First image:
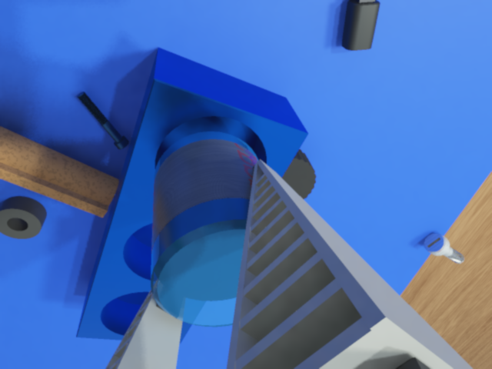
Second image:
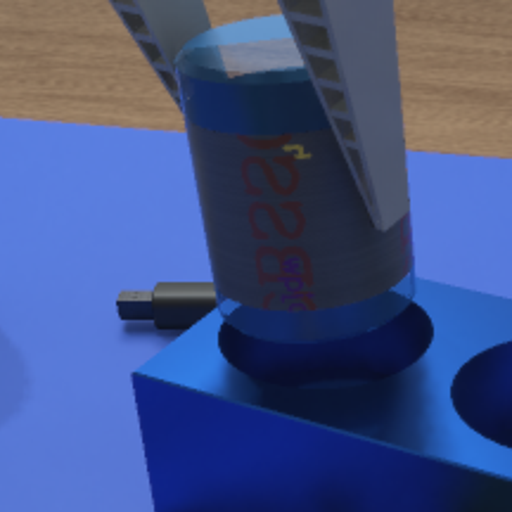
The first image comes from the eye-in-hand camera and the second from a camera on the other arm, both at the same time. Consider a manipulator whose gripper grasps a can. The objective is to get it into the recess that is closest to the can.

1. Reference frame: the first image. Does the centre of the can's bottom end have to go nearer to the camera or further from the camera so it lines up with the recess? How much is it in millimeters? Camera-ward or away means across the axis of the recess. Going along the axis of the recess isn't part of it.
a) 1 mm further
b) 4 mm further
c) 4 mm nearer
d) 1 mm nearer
a
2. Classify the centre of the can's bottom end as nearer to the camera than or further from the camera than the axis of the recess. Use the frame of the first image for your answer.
nearer
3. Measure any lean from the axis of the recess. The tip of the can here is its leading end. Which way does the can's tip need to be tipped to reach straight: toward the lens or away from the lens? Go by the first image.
Toward the lens, by 4°.
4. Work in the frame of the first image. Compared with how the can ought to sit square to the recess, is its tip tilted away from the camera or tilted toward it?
Away from the camera
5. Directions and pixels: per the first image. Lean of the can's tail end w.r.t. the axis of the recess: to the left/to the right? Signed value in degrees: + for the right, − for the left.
2
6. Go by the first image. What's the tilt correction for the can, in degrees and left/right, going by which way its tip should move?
2° right
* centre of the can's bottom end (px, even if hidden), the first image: [208, 177]
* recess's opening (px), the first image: [212, 167]
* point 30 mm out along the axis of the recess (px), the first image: [218, 206]
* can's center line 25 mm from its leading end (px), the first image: [215, 210]
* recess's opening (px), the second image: [326, 332]
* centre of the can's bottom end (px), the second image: [318, 301]
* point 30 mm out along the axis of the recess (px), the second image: [319, 223]
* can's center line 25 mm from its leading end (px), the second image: [306, 206]
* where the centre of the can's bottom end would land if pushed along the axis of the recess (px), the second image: [320, 337]
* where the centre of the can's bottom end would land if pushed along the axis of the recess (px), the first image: [206, 165]
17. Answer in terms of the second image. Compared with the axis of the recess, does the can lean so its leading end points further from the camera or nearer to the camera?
nearer
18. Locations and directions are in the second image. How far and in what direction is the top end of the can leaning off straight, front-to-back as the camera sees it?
3° away from the camera
